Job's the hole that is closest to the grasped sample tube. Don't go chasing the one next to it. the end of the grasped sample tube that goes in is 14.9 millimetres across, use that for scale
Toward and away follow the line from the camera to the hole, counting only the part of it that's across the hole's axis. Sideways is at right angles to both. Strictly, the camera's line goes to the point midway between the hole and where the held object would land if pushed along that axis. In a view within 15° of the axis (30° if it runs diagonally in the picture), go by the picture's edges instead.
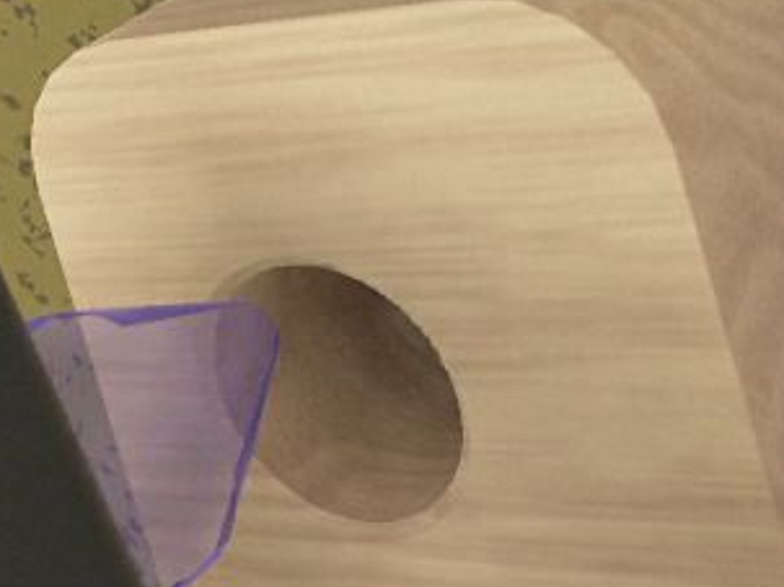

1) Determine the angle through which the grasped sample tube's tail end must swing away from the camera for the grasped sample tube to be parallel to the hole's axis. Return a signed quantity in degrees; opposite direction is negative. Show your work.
If it were straight, the grasped sample tube would be seen about 42° from end-on
It's seen about 44° from end-on
Its tail end leans 44 - 42 = 2° further from the camera, so its tip points nearer to the camera
So: -2
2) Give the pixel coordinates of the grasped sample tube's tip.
(250, 330)
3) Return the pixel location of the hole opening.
(326, 400)
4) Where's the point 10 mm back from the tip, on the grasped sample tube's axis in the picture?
(148, 415)
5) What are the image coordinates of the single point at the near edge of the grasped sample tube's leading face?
(268, 313)
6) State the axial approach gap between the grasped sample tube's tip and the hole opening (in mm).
4.4
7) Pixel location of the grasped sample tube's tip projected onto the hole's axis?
(287, 436)
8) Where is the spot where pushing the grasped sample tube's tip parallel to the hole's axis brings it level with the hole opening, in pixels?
(290, 297)
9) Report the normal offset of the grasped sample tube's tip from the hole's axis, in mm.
6.3
